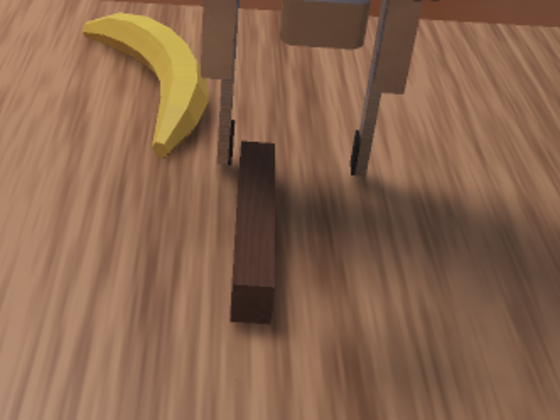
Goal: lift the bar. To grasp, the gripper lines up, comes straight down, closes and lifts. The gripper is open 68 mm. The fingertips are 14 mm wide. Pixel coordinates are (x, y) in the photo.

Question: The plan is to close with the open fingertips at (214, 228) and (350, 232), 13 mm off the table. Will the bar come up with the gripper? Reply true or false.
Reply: true
